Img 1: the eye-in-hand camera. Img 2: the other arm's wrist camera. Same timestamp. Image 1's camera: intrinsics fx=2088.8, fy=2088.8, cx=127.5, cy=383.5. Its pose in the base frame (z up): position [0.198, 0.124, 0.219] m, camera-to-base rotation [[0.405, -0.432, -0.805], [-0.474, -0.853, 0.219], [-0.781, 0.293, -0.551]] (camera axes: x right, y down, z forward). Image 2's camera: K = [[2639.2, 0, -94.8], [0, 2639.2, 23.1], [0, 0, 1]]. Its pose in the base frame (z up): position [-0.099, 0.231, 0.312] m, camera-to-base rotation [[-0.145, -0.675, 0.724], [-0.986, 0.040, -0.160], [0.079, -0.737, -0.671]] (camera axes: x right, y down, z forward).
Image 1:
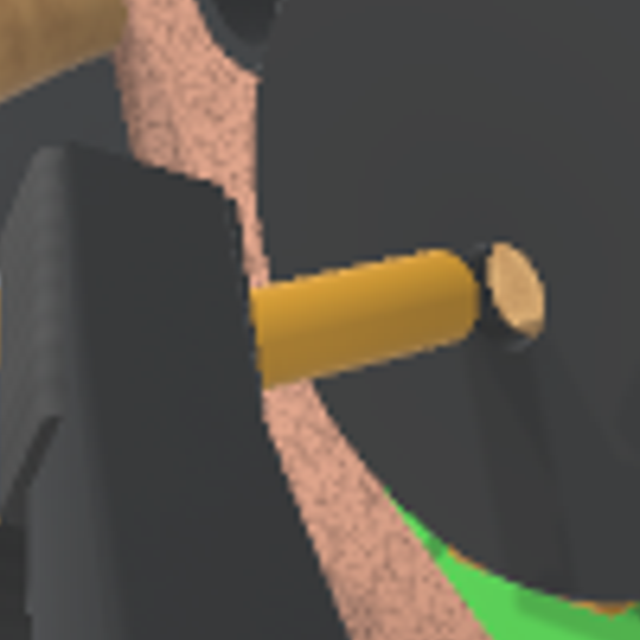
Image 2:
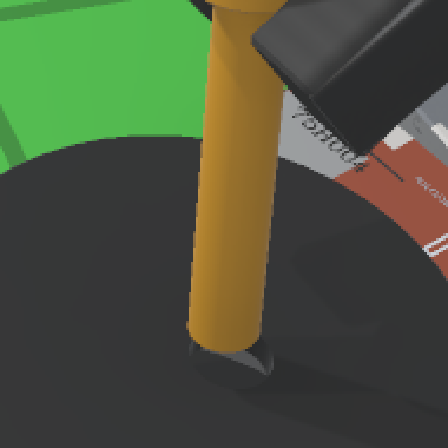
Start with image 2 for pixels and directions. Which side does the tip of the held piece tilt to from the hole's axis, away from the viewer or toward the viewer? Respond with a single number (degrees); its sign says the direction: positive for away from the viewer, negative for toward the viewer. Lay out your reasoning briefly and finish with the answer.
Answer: If it were straight, the held piece would be seen about 42° from end-on
It's seen about 49° from end-on
Its back end leans 49 - 42 = 7° away from the viewer, so its tip points toward the viewer
Final answer: -7
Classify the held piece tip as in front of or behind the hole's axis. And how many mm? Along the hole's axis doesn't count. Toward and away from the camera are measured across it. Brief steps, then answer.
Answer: Image 2: tip at (223, 333), hole at (231, 356)
Image 1: tip at (446, 295), hole at (501, 295)
Let g be the gap along the axis, d the offset away from image 2's camera, and s the offset to the right in image 2
s ≈ -1.4 mm
In image 2 it looks 2.1 mm out along the axis: 0.67 g + 0.74 d = 2.1
In image 1 it looks 4.1 mm out along the axis: 0.72 g - 0.68 d + 0.13 s = 4.1
Solving: g = 4.7 mm, d = -1.4 mm
Final answer: 1.4 mm in front
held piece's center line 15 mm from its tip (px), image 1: (319, 325)
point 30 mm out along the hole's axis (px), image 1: (223, 405)
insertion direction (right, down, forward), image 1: [0.78, -0.29, 0.55]
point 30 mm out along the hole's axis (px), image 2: (280, 159)
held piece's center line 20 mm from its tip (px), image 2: (236, 184)
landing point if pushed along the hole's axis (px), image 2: (216, 361)
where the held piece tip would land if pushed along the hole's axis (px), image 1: (486, 280)
